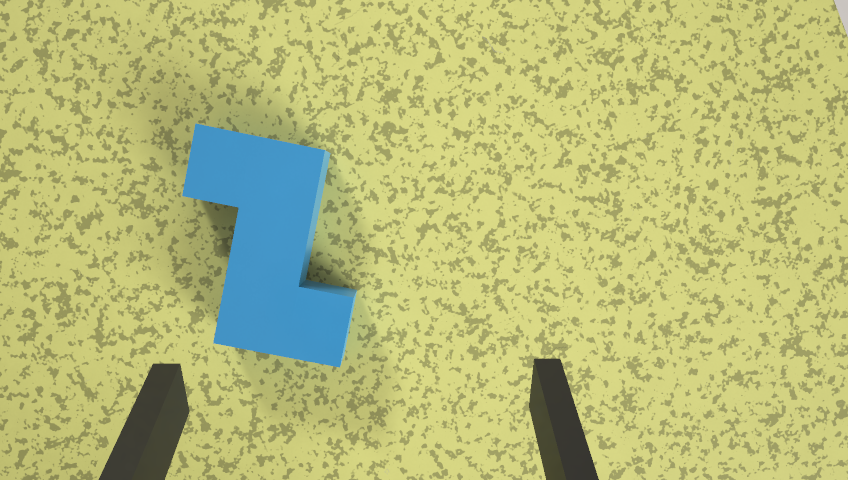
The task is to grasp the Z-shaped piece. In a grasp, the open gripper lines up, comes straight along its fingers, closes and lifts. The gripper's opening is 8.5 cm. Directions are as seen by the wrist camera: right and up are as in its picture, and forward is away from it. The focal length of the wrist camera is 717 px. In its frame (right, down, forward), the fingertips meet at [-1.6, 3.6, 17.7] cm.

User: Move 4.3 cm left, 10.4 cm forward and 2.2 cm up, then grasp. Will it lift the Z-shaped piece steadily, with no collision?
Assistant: Yes

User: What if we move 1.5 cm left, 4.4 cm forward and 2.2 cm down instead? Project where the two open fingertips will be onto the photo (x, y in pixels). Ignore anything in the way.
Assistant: [184, 430] and [461, 426]

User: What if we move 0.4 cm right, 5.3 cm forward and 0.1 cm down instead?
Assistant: [253, 355] and [518, 352]

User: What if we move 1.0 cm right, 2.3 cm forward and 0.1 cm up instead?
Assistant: [250, 368] and [556, 364]

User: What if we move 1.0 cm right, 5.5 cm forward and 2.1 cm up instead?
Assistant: [272, 288] and [536, 285]

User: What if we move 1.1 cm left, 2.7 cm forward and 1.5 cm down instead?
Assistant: [178, 419] and [478, 414]

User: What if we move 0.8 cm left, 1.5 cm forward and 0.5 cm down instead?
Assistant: [174, 394] and [494, 389]

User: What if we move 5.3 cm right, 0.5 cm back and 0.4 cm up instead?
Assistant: [400, 377] and [753, 372]

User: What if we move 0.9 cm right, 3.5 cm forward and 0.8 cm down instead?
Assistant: [255, 391] and [544, 387]
